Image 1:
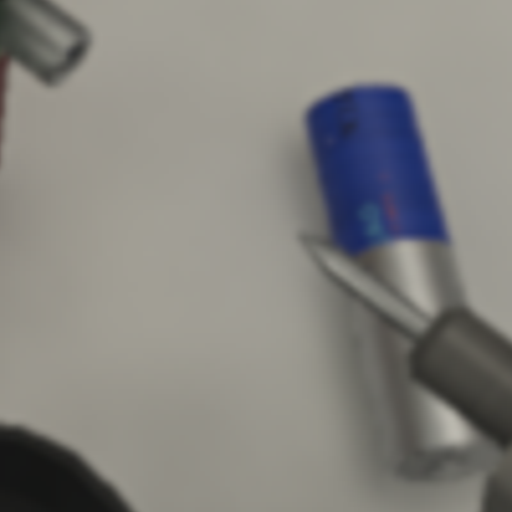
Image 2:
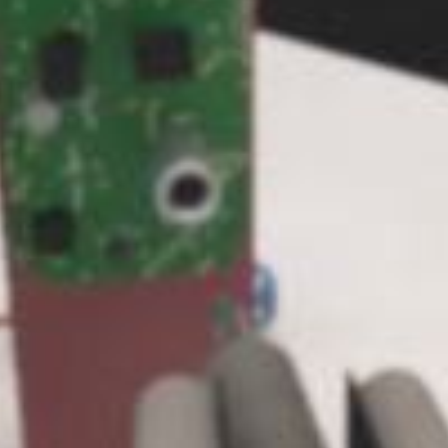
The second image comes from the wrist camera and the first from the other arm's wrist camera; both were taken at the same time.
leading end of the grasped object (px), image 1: (297, 233)
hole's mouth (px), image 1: (72, 61)
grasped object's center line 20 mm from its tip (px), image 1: (415, 324)
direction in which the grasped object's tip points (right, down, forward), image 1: [-0.73, -0.57, 0.38]
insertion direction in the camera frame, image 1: [-0.73, -0.57, 0.38]
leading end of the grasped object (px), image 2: (219, 296)
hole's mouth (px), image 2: (189, 194)
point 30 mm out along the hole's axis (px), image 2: (216, 276)
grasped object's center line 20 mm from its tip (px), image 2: (243, 368)
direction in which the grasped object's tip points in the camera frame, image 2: [-0.10, -0.51, 0.85]
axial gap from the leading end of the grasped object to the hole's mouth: 42.2 mm
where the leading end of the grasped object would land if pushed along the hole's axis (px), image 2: (180, 176)
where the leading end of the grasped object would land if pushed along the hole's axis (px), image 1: (68, 56)
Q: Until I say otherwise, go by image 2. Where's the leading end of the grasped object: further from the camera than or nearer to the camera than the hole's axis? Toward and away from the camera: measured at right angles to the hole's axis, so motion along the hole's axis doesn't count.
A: nearer
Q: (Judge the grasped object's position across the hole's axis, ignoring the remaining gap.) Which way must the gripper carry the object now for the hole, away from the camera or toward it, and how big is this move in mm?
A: Away from the camera, 3.4 mm.
